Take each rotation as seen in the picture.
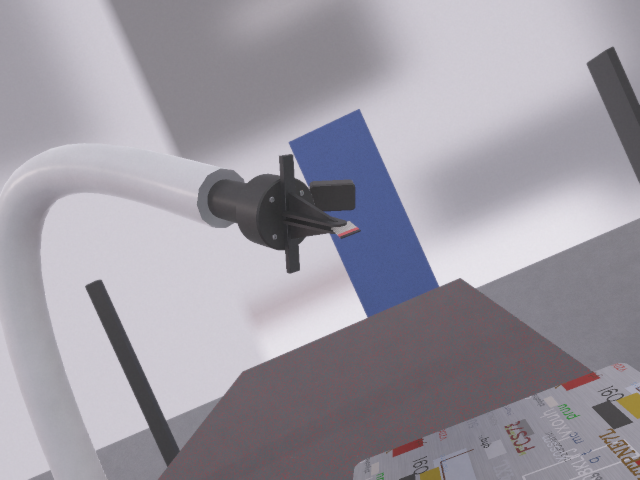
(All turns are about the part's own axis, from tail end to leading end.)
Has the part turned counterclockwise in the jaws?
Yes
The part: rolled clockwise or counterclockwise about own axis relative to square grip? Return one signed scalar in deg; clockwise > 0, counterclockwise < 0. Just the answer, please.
-16
